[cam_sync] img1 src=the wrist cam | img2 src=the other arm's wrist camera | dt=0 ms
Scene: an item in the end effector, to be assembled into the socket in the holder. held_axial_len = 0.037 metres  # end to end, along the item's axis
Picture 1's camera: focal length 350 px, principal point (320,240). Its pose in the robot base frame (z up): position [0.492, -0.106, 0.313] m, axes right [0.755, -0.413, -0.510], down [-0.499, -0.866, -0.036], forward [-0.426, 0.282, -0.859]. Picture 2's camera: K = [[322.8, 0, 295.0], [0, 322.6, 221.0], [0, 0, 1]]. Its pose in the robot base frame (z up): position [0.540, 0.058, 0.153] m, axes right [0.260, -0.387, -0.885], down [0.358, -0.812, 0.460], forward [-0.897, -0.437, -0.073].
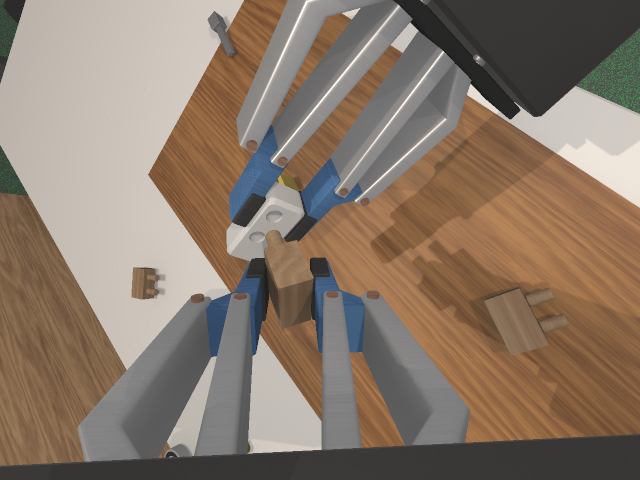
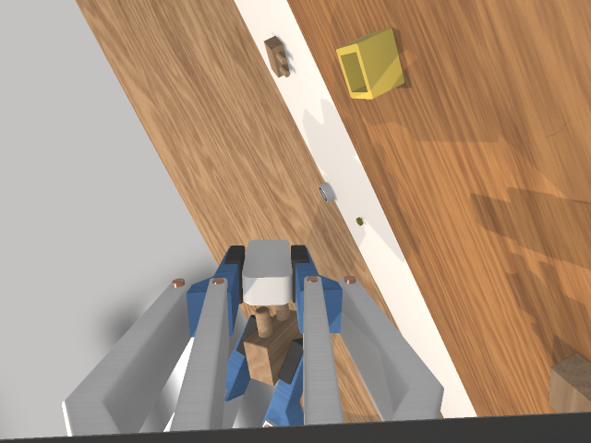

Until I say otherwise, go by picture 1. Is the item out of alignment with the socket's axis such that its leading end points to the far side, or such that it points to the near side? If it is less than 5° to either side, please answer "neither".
neither
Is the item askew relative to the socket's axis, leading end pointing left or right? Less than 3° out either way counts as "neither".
left
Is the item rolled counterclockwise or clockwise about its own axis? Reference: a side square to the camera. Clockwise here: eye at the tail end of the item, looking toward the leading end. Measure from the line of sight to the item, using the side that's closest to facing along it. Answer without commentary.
clockwise
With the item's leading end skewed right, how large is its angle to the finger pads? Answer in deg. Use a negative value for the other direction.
-18
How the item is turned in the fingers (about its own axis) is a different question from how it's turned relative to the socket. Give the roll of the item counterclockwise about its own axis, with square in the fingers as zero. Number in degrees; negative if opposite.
0
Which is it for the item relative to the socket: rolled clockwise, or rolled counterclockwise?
counterclockwise
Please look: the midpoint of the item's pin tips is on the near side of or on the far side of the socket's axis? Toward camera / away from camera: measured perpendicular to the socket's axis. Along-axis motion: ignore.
far side
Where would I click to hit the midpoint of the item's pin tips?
(273,245)
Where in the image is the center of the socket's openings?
(265,227)
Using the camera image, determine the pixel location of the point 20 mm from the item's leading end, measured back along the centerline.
(284,276)
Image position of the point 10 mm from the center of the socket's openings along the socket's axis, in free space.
(267,241)
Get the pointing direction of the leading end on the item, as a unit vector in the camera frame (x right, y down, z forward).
[-0.36, -0.72, 0.60]
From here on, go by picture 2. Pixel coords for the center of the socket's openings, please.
(262,288)
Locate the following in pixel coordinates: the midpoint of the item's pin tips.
(271,301)
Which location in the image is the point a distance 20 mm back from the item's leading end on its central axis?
(276,334)
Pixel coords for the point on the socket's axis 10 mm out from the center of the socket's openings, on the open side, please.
(262,305)
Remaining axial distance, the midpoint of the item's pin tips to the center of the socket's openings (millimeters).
9.3 mm
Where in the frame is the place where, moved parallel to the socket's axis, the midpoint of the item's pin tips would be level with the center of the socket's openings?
(271,286)
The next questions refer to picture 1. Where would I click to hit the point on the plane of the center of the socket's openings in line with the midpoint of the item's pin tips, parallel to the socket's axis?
(271,232)
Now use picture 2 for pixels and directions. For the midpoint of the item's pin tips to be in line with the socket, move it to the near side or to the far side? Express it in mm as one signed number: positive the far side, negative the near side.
-1.9
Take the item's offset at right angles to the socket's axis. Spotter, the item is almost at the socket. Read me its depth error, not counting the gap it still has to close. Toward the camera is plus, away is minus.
-1.9 mm
